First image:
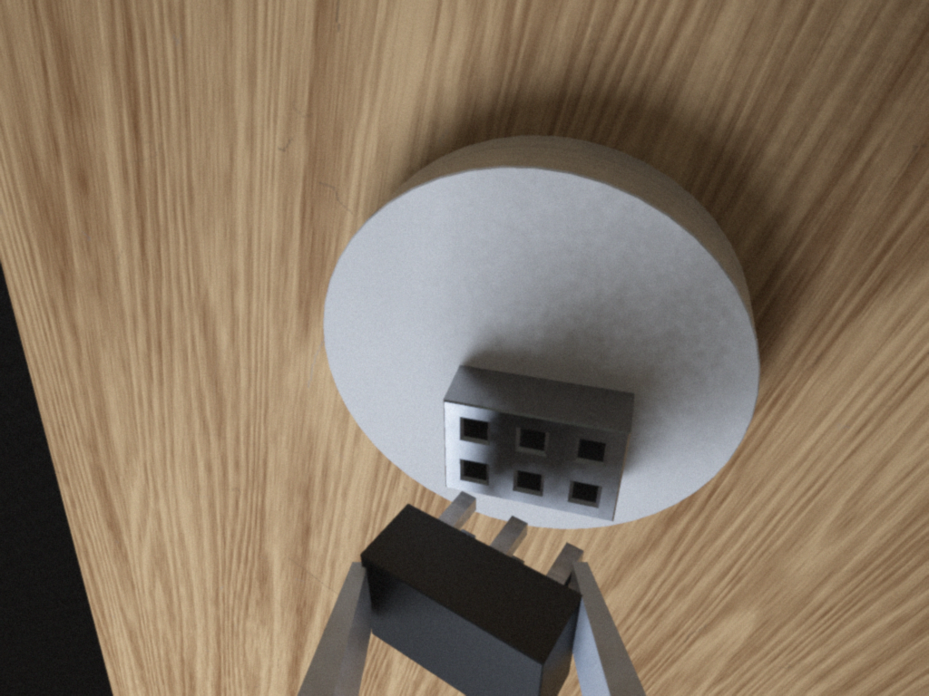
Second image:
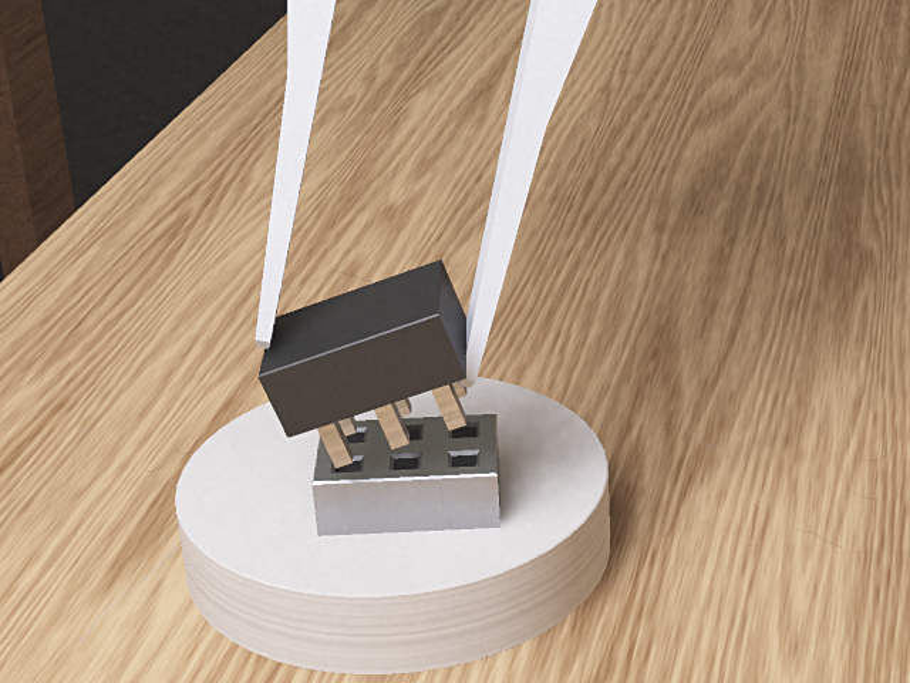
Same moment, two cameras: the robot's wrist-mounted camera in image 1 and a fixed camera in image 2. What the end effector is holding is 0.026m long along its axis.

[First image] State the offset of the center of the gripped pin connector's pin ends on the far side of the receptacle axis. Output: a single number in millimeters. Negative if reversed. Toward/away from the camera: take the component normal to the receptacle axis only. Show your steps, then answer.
The first image: leading end at (518, 544), receptacle at (530, 463)
The second image: leading end at (402, 427), receptacle at (406, 446)
Let g be the gap along the axis, d the offset away from the first image's camera, and s the offset to the right in the first image
s ≈ 1.8 mm
In the first image it looks 16.6 mm out along the axis: 0.71 g + 0.7 d - 0.01 s = 16.6
In the second image it looks 4.0 mm out along the axis: 0.87 g - 0.48 d - 0.1 s = 4.0
Solving: g = 11.5 mm, d = 12.1 mm
Answer: 12.1
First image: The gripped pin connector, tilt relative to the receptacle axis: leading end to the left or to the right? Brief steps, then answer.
Leading end at (518, 544)
20 mm back along its center line: (465, 619)
If it were straight, that would be at (496, 631)
The difference has a component of 33.1 px to the left
At about 5.53 px/mm, that's 33.1 / 5.53 = 6.0 mm
Its back end leans asin(6.0 / 20) = 17° that way, so its leading end points to the right
Answer: Right
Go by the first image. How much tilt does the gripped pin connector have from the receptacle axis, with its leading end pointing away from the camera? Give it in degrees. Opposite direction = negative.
-2
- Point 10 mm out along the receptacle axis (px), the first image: (520, 498)
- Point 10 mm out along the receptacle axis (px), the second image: (403, 404)
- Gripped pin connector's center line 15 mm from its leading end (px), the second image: (373, 365)
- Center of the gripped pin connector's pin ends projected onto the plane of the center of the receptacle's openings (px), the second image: (406, 476)
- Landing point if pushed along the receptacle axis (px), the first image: (528, 503)
